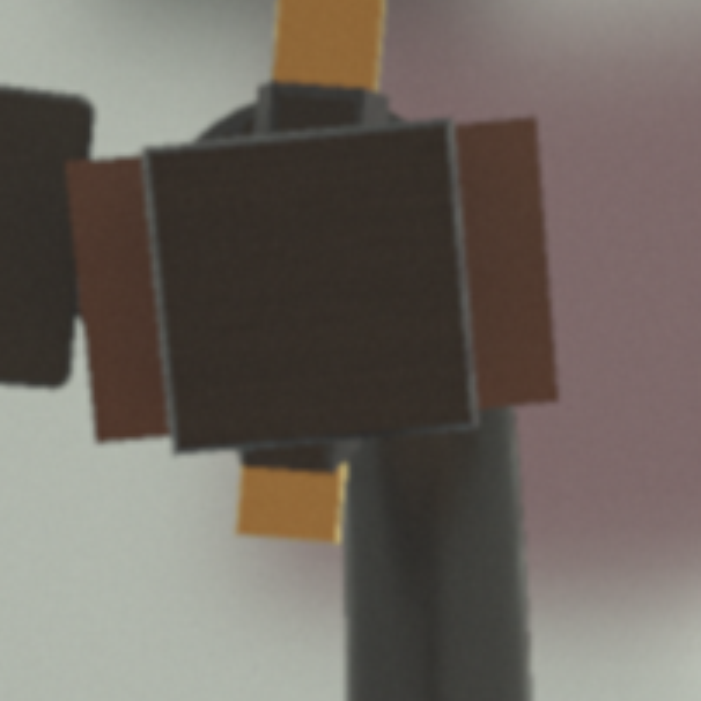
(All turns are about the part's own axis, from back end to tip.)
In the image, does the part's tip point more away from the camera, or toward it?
Toward
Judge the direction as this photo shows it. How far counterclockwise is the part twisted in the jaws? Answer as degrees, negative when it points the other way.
10
